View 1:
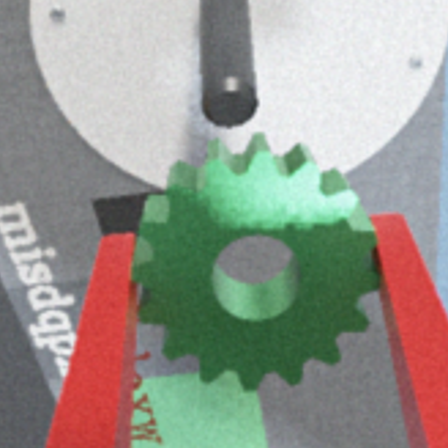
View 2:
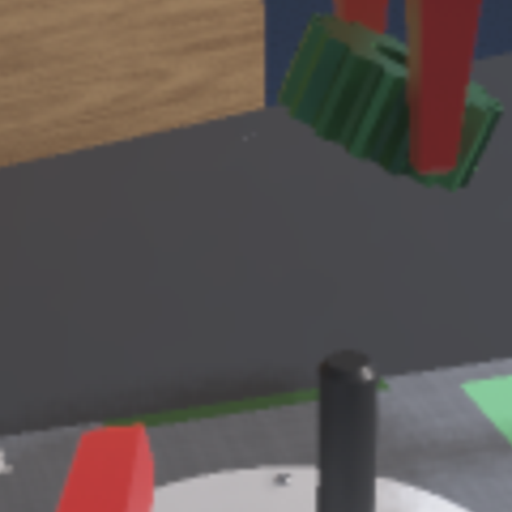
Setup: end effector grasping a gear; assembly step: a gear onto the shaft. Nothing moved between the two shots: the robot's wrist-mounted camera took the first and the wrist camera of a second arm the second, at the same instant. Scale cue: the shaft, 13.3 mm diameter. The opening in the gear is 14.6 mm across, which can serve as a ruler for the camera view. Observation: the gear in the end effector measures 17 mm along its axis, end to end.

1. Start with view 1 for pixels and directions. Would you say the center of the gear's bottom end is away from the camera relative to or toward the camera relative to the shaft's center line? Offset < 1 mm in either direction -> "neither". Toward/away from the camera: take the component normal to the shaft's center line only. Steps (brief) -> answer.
View 1: leading end at (252, 246), shaft at (230, 108)
View 2: leading end at (372, 140), shaft at (348, 360)
Let g be the gap along the axis, d the offset away from view 1's camera, and s the offset to the right in view 1
s ≈ 2.6 mm
In view 1 it looks 24.5 mm out along the axis: 0.55 g + 0.84 d - 0.01 s = 24.5
In view 2 it looks 43.4 mm out along the axis: 0.89 g - 0.13 d - 0.44 s = 43.4
Solving: g = 49.6 mm, d = -3.3 mm
Answer: Toward

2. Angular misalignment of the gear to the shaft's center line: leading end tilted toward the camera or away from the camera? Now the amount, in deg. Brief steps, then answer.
If it were straight, the gear would be seen about 42° from end-on
It's seen about 18° from end-on
Its tail end leans 42 - 18 = 24° toward the camera, so its leading end points away from the camera
Answer: Away, 24°

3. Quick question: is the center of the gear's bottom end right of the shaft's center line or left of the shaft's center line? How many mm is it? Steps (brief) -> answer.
Leading end at (252, 246), shaft at (230, 108)
Gap along the axis ≈ 49.8 mm
Pushed straight on, it lands at (240, 95)
Its miss has a component of 11.6 px right
Scale that way ≈ 4.48 px/mm
Offset = 11.6 / 4.48 = 2.6 mm
Answer: Right, 2.6 mm
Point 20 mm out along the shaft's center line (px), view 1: (233, 162)
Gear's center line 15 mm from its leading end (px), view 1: (256, 274)
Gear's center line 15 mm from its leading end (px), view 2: (404, 70)
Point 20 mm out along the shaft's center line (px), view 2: (350, 275)
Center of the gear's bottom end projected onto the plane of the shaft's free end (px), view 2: (366, 364)

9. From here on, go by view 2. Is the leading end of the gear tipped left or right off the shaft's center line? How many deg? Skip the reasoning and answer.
Left, 23°

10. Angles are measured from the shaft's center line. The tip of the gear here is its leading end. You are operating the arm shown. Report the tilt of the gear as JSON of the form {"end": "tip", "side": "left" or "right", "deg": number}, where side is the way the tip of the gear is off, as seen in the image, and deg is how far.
{"end": "tip", "side": "left", "deg": 23}
